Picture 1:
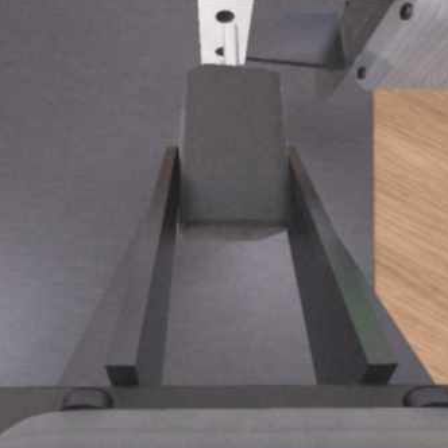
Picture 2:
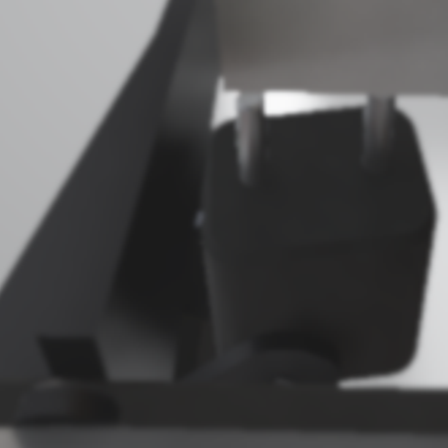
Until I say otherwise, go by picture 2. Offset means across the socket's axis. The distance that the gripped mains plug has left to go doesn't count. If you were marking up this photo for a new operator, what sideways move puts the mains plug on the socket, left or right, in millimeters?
Right, 6.2 mm
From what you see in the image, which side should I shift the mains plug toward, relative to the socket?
The right
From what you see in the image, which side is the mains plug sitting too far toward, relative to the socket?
The left
